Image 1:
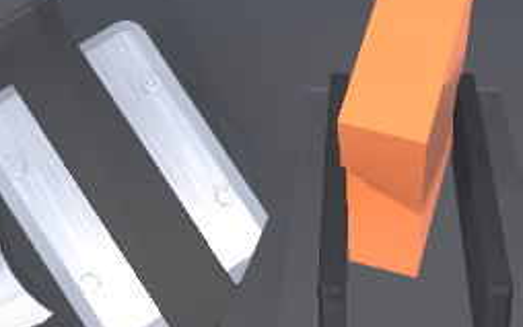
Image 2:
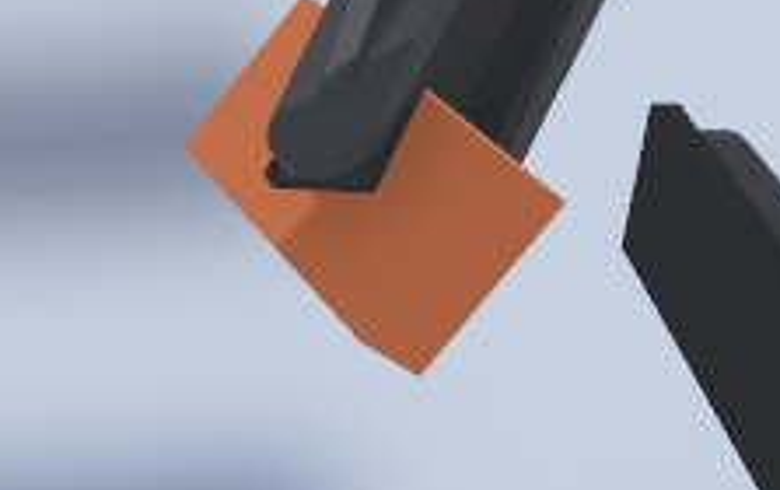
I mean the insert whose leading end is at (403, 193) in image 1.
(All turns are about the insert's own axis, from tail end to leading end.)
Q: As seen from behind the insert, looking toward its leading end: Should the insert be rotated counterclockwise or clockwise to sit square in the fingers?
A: Counterclockwise
